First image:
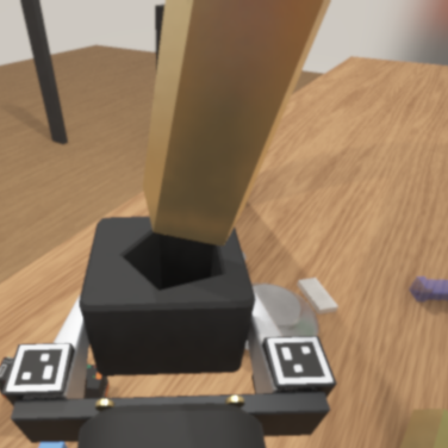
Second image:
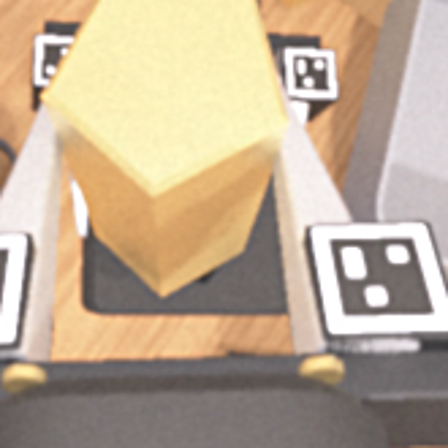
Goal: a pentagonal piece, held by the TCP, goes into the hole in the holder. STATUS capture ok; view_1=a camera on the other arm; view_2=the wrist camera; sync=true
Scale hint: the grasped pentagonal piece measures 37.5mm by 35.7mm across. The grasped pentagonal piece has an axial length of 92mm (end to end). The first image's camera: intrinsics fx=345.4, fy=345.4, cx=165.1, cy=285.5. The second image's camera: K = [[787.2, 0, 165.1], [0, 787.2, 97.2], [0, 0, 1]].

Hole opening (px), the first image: [175, 253]
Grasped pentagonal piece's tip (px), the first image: [191, 210]
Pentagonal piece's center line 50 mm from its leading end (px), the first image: [235, 48]
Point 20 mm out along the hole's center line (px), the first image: [175, 205]
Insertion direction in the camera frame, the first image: [0.02, 0.73, 0.68]
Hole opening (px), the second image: [182, 211]
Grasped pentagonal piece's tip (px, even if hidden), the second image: [171, 220]
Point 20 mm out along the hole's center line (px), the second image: [197, 203]
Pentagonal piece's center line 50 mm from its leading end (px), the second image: [170, 157]
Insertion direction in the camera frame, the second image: [-0.17, 0.24, 0.96]
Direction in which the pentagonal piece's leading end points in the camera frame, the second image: [0.01, 0.39, 0.92]
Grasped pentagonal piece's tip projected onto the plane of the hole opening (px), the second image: [161, 226]
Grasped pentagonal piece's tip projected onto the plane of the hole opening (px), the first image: [190, 246]
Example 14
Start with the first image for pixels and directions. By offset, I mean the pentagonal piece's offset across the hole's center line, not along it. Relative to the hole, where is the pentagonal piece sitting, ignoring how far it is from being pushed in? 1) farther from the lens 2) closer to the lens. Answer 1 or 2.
1
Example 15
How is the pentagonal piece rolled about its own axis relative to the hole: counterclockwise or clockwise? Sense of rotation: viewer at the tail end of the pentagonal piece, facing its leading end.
Clockwise
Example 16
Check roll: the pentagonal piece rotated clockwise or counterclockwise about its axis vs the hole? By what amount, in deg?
Clockwise, 26°
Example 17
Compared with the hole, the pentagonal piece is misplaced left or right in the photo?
Right
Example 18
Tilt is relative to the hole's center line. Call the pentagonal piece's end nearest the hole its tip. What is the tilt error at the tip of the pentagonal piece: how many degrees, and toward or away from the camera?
8° away from the camera
